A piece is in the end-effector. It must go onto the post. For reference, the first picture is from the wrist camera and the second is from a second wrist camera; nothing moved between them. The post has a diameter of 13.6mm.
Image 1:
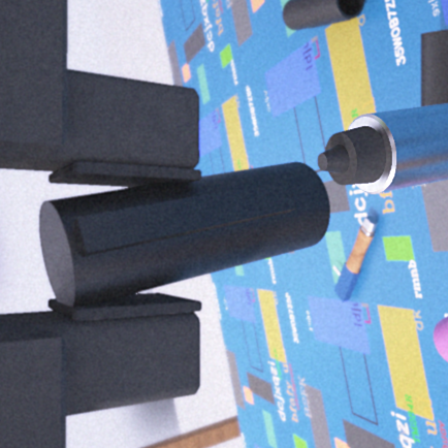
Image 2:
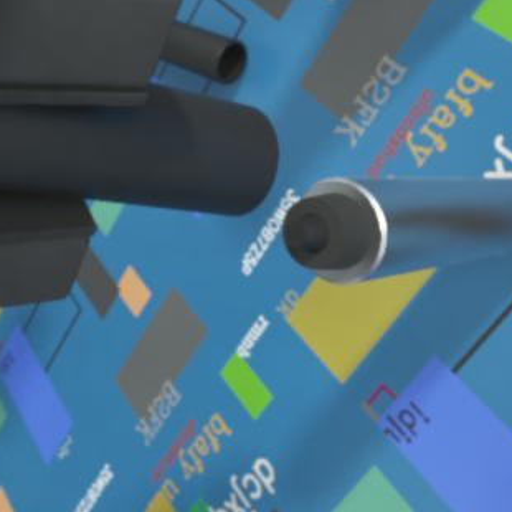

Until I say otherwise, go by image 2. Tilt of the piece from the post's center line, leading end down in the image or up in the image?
down
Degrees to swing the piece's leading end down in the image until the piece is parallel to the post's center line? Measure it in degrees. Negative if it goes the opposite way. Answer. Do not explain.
-7
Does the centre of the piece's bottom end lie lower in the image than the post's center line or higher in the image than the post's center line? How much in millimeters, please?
12.2 mm higher
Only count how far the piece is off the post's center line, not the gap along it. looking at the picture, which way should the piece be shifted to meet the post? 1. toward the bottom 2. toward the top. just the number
1
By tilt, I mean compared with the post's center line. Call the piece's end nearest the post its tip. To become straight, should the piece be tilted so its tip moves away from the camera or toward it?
It should be tilted so its tip moves away from the camera.
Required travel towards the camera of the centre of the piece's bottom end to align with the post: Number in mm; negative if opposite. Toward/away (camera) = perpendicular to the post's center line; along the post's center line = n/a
0.9
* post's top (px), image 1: [322, 162]
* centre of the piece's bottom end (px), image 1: [300, 204]
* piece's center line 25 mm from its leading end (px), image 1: [194, 226]
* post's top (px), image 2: [295, 234]
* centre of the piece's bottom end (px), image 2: [238, 160]
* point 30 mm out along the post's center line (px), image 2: [169, 246]
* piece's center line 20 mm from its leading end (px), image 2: [135, 142]
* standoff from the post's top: 12.9 mm
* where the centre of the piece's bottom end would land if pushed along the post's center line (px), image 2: [286, 161]
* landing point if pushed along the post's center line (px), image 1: [352, 194]
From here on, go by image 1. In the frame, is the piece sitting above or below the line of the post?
Below
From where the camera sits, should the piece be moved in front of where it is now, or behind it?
behind
